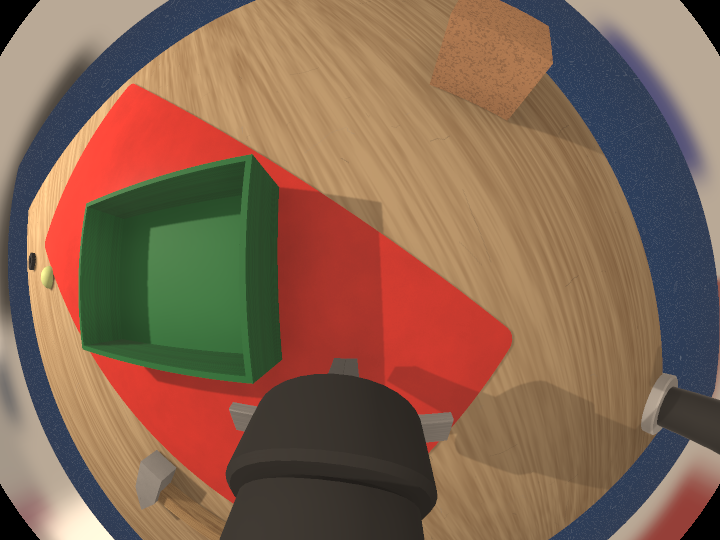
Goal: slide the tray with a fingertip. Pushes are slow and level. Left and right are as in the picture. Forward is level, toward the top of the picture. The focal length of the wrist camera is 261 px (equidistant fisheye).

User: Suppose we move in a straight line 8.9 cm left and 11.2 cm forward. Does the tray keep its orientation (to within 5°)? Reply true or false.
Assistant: false

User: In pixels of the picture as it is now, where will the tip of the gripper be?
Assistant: [220, 192]

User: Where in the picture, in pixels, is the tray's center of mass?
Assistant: [165, 274]
